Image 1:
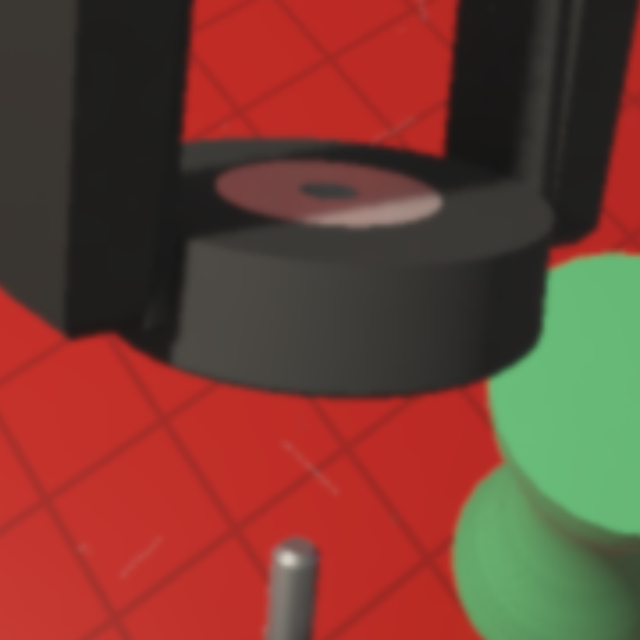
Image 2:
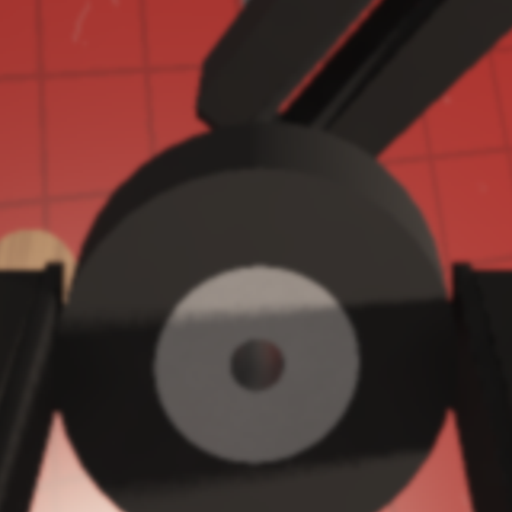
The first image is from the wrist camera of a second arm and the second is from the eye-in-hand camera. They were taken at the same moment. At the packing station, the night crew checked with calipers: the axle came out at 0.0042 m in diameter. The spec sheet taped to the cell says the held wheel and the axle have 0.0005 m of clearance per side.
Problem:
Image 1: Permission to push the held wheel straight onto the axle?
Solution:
Yes. It's lined up and straight, so slide it straight on.
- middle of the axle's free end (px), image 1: (297, 546)
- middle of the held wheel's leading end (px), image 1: (318, 309)
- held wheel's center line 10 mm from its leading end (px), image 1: (328, 193)
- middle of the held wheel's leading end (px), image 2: (259, 300)
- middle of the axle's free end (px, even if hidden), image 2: (262, 195)
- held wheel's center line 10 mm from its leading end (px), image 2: (257, 363)
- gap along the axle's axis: 21 mm
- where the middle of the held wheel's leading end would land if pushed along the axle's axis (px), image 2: (262, 195)
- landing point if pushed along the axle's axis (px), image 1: (297, 546)
